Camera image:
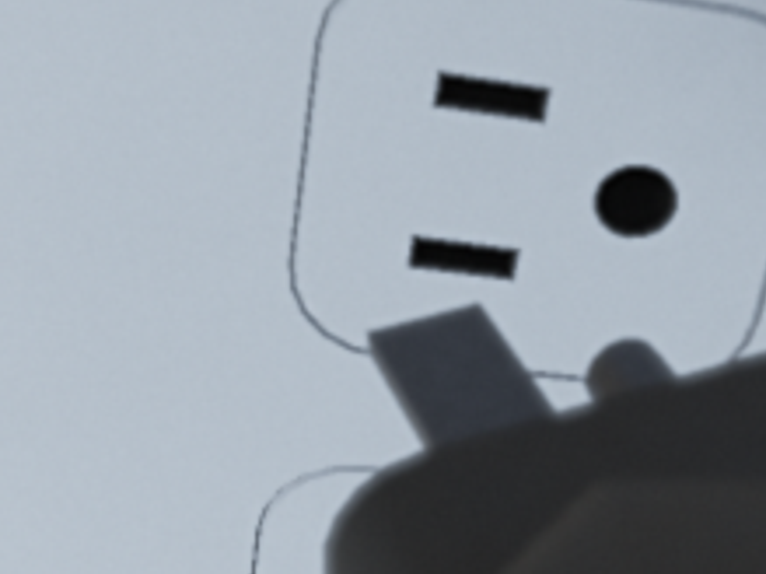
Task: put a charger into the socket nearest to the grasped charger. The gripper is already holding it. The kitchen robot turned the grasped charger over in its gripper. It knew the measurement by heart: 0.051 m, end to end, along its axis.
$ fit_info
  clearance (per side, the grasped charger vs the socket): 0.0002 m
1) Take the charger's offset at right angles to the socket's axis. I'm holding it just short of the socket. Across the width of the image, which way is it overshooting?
To the left.
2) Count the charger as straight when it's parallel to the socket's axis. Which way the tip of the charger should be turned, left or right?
It should be turned to the right.
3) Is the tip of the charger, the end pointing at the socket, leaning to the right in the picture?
No
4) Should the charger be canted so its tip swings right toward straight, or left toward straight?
Right
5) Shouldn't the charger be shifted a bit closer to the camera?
No
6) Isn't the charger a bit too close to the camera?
Yes
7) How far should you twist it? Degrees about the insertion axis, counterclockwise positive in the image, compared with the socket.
-14
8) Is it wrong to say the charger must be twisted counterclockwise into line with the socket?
Yes
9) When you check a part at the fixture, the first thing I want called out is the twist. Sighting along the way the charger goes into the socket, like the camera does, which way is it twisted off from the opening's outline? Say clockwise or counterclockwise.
counterclockwise
